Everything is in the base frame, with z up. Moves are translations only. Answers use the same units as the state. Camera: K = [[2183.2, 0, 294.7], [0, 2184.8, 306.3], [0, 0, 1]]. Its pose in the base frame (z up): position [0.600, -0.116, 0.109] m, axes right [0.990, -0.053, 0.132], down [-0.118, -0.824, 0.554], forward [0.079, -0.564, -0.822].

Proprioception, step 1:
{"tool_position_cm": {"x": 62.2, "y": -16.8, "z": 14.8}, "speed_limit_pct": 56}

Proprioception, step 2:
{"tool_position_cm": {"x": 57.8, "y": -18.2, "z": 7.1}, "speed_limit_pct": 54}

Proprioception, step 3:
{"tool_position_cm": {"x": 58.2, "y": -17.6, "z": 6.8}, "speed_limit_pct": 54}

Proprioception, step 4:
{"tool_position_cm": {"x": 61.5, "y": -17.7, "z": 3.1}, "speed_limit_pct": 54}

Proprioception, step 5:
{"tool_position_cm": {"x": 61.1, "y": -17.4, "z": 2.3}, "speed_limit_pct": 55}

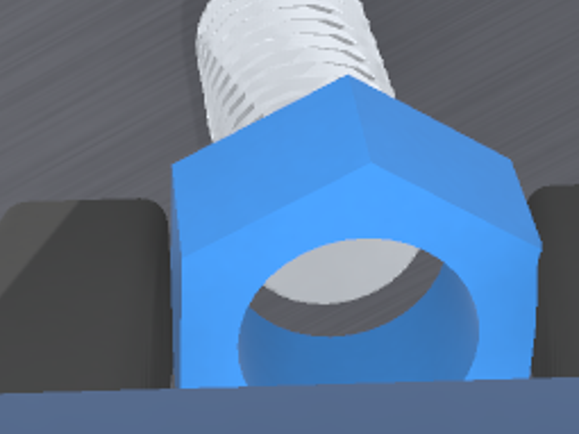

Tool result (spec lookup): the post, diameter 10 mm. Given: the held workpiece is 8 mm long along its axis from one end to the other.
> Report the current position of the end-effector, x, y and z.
{"x": 61.1, "y": -17.4, "z": 2.3}
